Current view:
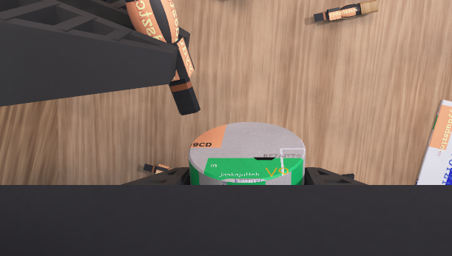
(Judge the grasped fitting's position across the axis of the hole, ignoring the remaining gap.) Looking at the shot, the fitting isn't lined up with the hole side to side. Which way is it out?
Left
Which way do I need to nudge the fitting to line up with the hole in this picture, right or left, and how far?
Right, 21.7 mm
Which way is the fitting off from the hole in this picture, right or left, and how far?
Left, 21.7 mm
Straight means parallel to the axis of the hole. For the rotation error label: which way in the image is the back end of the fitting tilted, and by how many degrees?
Left, 13.9°
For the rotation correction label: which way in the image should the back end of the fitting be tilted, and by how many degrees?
Right, 13.9°
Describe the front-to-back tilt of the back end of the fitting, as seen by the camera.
Leaning toward the camera
